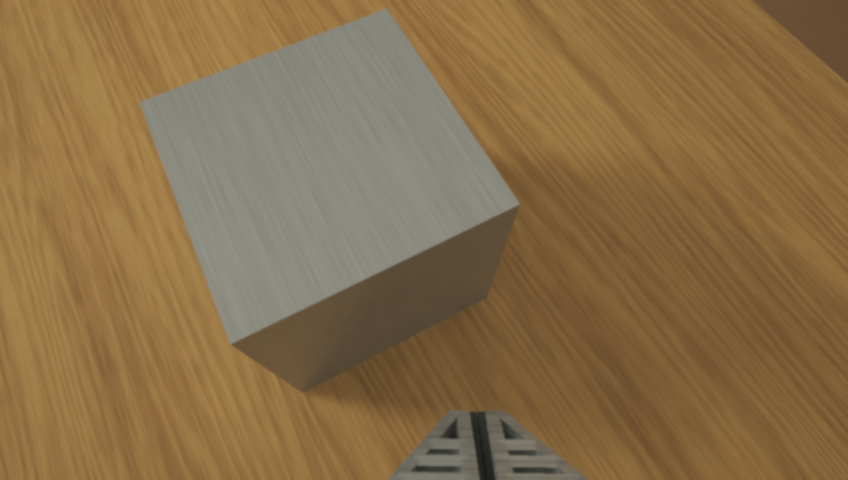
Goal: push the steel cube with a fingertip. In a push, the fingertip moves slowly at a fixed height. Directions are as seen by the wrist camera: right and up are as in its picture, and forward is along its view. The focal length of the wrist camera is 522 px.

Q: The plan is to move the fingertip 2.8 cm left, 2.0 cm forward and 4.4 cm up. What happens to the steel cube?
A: It slides along with almost no turn.

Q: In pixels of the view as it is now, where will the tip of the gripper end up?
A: (348, 210)

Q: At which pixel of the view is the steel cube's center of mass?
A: (341, 215)

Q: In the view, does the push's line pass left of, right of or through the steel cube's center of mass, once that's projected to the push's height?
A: Through it

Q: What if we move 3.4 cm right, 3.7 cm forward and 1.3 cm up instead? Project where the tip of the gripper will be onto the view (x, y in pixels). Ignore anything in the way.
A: (591, 331)

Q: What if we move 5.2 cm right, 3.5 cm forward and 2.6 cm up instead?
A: (660, 281)

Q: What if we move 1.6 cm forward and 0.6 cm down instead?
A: (468, 431)

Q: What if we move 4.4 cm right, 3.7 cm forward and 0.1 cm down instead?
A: (626, 381)

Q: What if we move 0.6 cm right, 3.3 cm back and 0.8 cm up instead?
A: (546, 456)
